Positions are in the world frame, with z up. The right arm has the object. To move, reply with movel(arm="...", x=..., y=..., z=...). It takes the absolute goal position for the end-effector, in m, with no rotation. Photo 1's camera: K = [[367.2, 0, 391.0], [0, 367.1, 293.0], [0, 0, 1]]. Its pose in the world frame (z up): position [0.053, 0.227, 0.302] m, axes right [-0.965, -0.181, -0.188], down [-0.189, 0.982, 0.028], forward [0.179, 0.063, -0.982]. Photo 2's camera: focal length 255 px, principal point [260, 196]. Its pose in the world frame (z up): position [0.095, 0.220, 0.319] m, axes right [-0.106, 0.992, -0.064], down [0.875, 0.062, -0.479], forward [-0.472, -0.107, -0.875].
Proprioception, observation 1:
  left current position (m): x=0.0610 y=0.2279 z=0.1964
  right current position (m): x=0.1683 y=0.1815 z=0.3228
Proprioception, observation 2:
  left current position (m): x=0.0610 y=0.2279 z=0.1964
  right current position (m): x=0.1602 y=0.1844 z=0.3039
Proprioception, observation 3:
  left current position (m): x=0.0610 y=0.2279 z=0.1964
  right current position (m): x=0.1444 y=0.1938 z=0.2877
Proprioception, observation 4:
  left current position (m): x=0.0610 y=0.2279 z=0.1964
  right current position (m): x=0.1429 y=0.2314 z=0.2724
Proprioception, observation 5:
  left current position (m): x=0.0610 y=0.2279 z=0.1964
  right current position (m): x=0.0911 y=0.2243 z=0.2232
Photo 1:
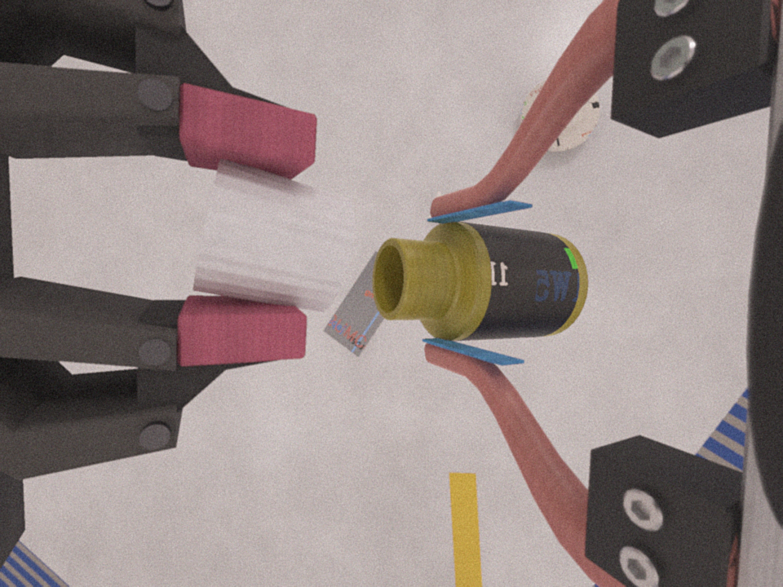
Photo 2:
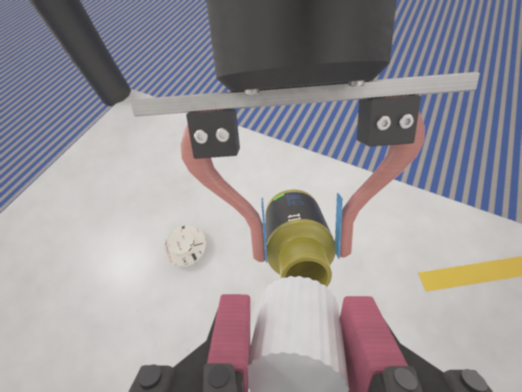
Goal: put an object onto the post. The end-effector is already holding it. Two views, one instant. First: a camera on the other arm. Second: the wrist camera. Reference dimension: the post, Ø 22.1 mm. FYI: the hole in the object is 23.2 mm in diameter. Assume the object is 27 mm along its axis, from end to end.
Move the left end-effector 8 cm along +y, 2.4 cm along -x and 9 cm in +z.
movel(arm="left", x=0.0370, y=0.3079, z=0.2864)
